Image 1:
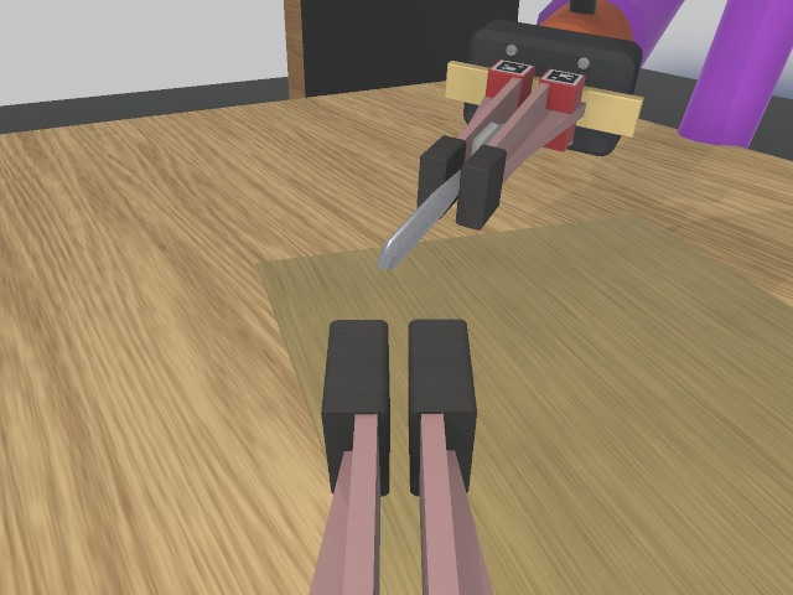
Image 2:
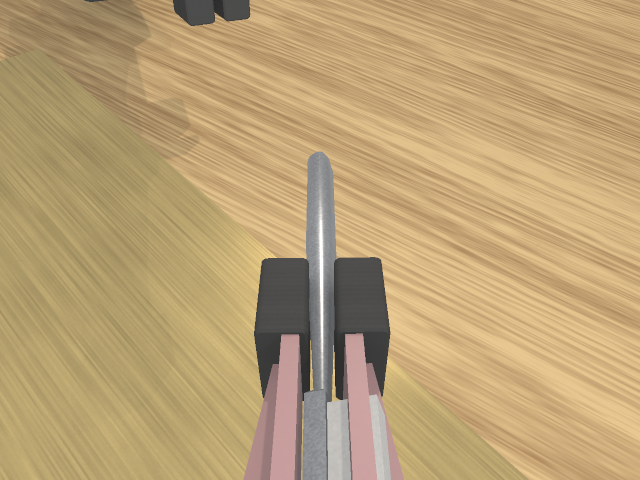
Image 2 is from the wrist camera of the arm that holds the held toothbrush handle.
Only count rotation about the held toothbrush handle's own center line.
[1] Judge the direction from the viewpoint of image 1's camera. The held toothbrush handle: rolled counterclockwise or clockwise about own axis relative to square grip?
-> clockwise
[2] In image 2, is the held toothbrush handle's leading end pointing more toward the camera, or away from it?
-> away
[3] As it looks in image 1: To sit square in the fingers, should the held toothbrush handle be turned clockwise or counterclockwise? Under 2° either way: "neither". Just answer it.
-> counterclockwise
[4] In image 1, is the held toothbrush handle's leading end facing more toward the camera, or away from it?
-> toward
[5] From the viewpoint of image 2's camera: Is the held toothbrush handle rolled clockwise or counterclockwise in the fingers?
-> counterclockwise
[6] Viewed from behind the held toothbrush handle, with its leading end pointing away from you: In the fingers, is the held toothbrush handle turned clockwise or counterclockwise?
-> counterclockwise
